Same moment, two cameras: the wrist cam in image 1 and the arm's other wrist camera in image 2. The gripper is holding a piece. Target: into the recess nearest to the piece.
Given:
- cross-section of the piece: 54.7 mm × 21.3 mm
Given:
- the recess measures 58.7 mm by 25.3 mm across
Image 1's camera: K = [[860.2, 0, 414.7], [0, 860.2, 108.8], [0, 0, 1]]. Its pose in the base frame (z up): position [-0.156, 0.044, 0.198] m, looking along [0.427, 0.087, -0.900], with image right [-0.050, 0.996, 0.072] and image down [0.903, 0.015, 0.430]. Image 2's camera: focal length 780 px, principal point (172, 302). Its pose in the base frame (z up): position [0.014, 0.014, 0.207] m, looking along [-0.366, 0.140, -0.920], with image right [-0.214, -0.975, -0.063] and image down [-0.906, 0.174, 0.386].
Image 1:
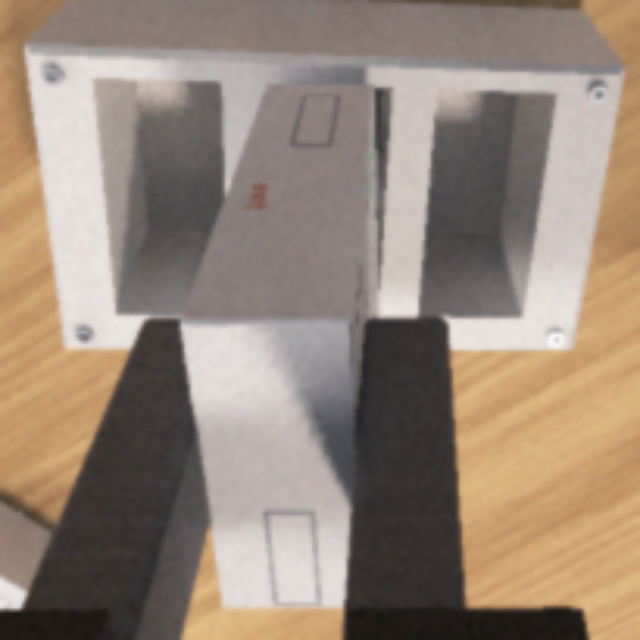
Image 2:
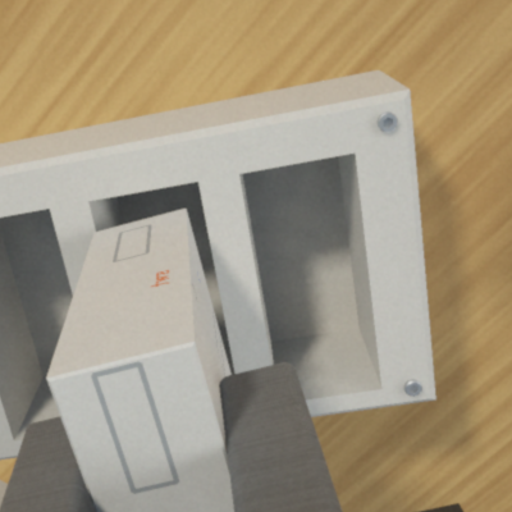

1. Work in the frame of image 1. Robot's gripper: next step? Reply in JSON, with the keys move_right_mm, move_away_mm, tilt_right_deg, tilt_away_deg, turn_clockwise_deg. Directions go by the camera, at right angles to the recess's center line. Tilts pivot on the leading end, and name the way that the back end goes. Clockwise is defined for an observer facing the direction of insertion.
{"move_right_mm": 0.2, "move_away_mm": 3.7, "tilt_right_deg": 4, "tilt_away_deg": -1, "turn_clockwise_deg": 4}
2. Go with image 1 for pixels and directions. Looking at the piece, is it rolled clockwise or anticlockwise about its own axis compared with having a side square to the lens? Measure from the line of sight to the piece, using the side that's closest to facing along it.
Anticlockwise
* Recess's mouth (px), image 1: (327, 208)
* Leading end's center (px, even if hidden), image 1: (326, 200)
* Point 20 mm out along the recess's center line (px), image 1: (325, 263)
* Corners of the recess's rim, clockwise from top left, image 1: (267, 83), (392, 87), (378, 317), (269, 316)
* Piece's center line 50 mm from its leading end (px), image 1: (299, 365)
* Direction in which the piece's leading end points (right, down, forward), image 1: [-0.01, -0.44, 0.90]
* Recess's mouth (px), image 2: (168, 310)
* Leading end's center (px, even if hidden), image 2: (172, 328)
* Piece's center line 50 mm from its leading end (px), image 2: (171, 440)
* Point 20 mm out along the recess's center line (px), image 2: (162, 347)
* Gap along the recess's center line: 2 mm
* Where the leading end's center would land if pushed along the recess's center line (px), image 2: (172, 324)
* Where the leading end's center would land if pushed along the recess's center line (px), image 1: (326, 194)
